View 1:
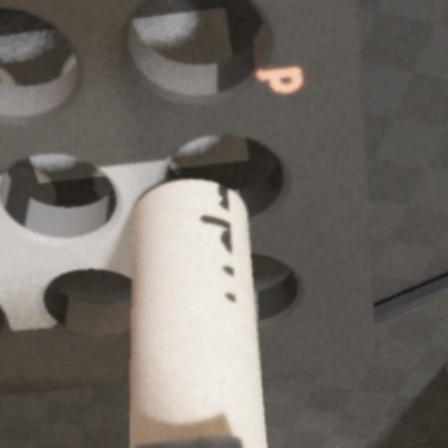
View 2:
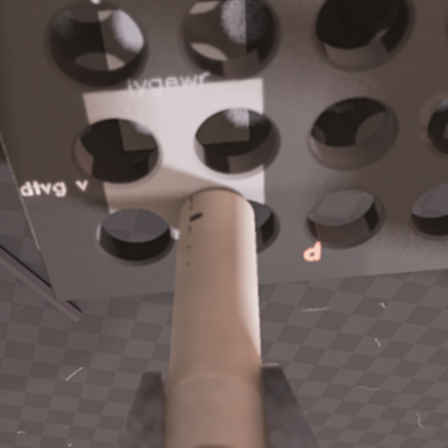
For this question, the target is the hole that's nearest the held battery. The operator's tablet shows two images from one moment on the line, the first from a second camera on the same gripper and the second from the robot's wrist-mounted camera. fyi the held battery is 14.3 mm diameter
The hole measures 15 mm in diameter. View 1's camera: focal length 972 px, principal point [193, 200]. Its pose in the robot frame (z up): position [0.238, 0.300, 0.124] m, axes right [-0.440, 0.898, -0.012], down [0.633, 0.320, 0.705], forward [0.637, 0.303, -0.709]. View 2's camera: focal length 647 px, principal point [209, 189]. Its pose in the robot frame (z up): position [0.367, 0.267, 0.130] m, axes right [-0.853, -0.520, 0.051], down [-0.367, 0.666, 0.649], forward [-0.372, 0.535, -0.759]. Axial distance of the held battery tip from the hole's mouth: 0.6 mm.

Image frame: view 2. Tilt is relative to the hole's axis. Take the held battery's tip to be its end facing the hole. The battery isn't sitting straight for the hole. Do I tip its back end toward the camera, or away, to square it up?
Toward
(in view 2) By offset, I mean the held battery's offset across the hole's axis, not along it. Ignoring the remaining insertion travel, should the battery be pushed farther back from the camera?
Yes.
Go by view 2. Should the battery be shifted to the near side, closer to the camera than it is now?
No
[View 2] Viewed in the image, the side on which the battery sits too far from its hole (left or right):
Left
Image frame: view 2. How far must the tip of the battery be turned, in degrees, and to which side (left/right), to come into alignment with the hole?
4 degrees, left
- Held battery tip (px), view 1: [189, 216]
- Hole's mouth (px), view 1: [224, 184]
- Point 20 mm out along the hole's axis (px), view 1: [225, 311]
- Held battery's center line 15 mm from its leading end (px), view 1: [193, 313]
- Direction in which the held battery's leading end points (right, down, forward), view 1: [-0.03, -0.75, 0.66]
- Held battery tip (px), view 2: [216, 215]
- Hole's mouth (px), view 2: [239, 229]
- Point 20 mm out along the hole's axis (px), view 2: [249, 308]
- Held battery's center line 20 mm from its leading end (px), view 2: [215, 297]
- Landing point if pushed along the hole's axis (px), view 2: [216, 213]
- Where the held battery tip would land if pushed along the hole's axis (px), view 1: [190, 212]
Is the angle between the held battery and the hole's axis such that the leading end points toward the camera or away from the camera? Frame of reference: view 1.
Toward
